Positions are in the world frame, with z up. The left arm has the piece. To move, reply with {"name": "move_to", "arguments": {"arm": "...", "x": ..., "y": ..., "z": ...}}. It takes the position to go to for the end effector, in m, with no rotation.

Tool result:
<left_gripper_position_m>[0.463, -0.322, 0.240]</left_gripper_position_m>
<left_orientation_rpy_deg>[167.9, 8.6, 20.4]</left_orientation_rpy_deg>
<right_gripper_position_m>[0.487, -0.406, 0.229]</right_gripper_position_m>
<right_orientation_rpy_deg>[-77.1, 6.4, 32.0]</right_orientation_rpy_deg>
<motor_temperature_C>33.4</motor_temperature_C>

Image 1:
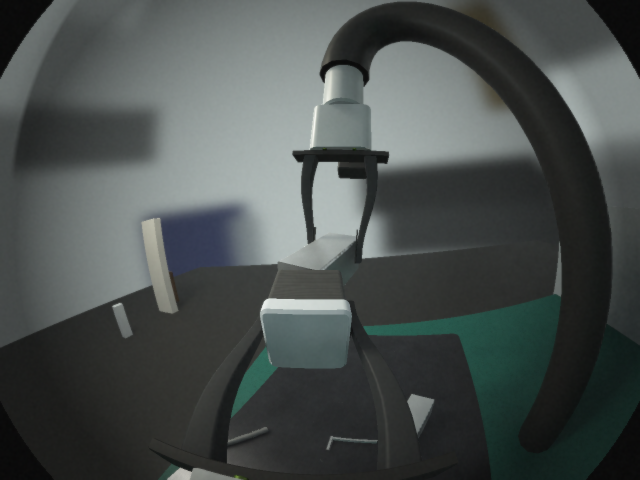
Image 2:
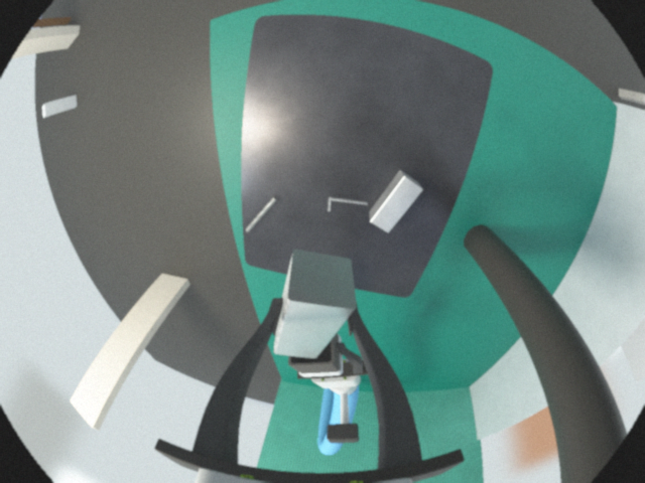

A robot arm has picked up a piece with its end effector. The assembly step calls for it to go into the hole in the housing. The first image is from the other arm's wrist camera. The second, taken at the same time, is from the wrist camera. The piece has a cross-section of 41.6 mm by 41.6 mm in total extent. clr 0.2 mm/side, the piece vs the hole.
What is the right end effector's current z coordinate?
0.229 m
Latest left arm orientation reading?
[167.9, 8.6, 20.4]
